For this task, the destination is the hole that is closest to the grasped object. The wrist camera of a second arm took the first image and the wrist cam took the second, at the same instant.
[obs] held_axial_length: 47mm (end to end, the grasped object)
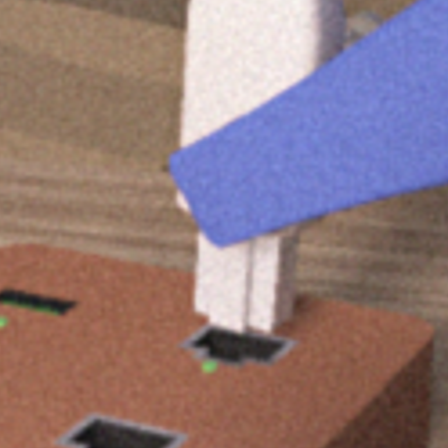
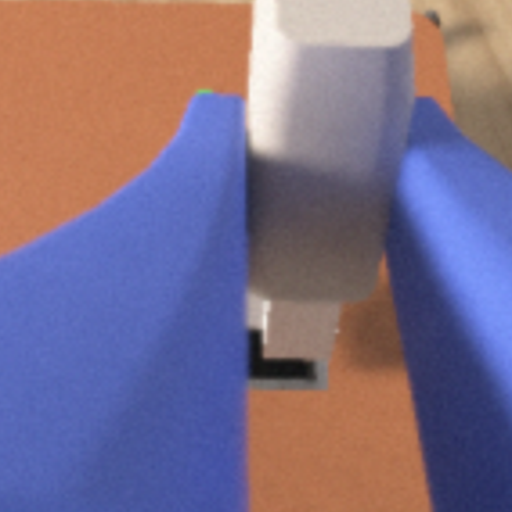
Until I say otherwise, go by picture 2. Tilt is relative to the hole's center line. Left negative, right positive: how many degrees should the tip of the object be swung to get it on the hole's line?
2°
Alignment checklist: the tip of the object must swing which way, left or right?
right
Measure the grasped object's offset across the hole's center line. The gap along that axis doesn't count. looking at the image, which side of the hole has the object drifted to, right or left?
right
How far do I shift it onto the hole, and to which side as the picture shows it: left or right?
1.3 mm to the left
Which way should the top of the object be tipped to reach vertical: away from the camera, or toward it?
away
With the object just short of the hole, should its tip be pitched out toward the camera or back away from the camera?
Out toward the camera
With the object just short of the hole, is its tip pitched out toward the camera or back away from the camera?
Back away from the camera
